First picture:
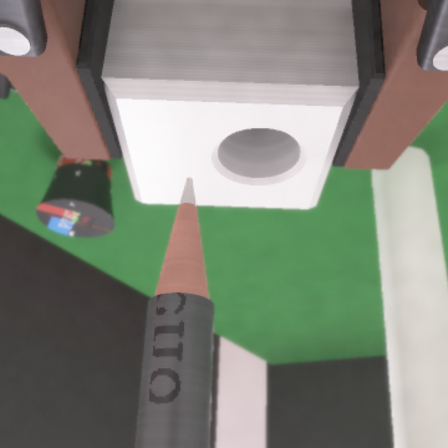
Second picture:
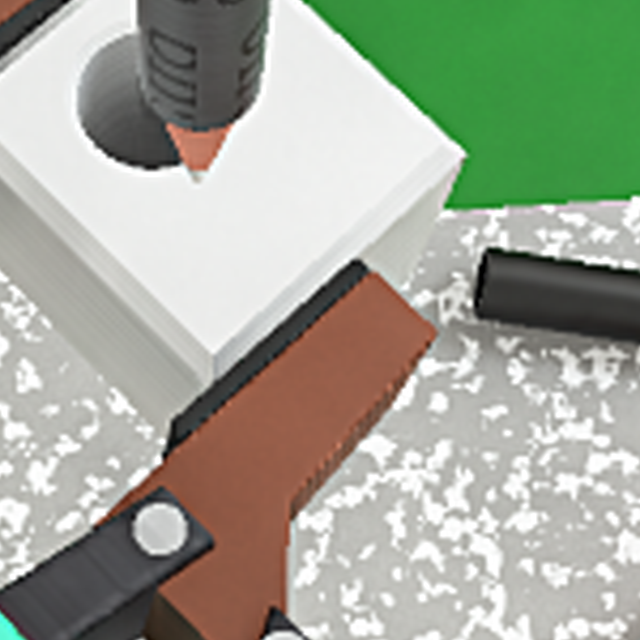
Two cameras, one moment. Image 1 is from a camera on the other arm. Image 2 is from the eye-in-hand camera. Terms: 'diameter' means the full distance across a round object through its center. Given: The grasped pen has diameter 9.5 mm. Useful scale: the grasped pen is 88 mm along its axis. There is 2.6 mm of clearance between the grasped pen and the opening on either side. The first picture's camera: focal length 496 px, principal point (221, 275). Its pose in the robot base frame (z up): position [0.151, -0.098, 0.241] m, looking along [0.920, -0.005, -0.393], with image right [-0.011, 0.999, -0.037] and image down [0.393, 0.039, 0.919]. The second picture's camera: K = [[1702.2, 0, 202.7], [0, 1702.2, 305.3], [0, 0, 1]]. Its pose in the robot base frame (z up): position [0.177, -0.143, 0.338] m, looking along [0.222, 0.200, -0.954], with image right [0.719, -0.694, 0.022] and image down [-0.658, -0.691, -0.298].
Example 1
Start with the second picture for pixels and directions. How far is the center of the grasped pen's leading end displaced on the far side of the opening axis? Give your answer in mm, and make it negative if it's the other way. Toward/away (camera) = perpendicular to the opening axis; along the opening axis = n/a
-11.9

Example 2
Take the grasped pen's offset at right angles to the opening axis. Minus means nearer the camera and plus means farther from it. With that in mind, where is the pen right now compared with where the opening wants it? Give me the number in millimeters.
-11.9 mm

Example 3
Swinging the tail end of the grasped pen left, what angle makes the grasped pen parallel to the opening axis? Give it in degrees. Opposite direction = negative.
-0.6

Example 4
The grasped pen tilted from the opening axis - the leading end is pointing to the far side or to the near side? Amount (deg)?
0.0 degrees

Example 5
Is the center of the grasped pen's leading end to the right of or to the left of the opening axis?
right

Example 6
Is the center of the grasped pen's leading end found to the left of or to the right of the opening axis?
right
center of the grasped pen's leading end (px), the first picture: (189, 178)
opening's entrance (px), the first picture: (258, 159)
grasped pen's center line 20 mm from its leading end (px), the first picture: (182, 294)
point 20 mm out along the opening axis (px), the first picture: (258, 262)
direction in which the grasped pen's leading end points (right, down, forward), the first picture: [0.03, -0.92, 0.39]
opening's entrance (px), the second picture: (152, 94)
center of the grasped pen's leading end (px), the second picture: (197, 179)
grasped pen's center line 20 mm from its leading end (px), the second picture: (201, 83)
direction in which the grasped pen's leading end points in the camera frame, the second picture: [-0.02, 0.30, 0.95]
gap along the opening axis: 8.1 mm
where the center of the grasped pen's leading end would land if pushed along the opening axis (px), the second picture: (195, 211)
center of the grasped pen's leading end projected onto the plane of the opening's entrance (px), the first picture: (192, 137)

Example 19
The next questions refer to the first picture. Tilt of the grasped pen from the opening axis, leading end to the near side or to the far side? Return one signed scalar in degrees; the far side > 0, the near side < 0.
0.4
